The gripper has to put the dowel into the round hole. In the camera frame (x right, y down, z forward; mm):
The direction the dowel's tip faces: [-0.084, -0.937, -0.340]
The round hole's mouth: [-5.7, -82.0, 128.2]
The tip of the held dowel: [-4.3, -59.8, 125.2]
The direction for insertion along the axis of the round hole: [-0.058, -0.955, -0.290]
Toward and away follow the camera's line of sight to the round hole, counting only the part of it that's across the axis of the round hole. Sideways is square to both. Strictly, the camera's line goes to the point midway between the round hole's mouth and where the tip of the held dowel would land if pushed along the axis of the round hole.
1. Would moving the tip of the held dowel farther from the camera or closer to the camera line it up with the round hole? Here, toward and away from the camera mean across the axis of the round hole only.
Farther
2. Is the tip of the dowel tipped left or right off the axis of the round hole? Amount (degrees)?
2° left
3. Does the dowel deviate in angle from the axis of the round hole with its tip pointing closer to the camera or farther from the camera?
Closer
